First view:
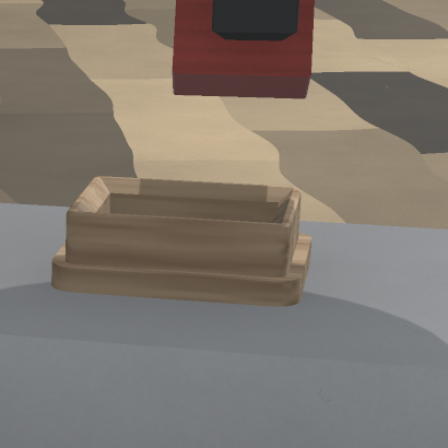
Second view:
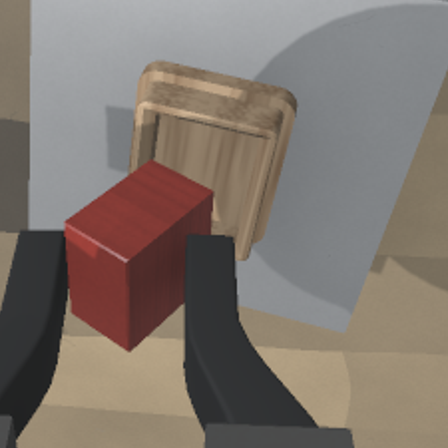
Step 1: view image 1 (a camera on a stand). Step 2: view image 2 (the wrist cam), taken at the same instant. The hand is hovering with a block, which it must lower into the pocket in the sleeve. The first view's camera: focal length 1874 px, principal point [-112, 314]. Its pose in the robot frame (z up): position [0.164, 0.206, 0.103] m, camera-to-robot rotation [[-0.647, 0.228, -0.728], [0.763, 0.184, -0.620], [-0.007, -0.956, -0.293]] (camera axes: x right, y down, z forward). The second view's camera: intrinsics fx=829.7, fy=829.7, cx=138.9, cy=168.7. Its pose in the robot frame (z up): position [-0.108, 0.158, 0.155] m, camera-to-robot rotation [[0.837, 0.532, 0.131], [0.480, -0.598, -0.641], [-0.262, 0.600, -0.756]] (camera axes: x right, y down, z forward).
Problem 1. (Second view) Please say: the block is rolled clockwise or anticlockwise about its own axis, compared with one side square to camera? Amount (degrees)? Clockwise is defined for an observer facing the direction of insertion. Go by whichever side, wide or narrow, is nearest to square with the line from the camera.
34° anticlockwise
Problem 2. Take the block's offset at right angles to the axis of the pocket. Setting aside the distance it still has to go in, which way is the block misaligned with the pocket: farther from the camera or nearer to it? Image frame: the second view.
Nearer
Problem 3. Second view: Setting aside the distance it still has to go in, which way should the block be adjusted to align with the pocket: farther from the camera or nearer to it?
Farther
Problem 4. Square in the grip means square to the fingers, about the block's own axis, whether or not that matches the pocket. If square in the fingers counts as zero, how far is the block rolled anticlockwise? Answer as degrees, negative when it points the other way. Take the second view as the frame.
0
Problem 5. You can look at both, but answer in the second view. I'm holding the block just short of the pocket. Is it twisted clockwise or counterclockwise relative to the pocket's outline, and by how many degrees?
Counterclockwise, 6 degrees.
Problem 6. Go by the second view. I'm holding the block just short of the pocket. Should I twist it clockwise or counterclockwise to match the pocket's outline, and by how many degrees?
Clockwise, 6 degrees.
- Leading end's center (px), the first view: [240, 86]
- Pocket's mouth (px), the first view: [186, 199]
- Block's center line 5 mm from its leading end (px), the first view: [241, 53]
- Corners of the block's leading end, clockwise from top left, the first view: [172, 72], [311, 76], [306, 99], [173, 95]
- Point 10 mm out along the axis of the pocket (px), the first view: [189, 134]
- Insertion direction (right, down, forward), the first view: [0.01, 0.96, 0.29]
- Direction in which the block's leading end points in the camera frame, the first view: [-0.07, 0.99, -0.14]
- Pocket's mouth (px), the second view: [195, 187]
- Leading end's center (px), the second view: [181, 220]
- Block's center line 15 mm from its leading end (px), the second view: [121, 269]
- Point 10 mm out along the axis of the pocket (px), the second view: [183, 221]
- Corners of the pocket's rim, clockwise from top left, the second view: [153, 119], [258, 144], [233, 249], [139, 225]
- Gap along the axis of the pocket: 18 mm
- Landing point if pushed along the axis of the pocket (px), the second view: [202, 157]
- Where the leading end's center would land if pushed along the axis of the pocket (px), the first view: [234, 202]
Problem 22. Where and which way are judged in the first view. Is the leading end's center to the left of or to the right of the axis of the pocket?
Right
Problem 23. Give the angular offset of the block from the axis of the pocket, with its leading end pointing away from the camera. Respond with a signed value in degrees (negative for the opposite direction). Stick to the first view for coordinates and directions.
-25
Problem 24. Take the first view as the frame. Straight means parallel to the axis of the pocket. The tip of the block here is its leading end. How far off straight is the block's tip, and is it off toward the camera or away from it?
25°, toward the camera
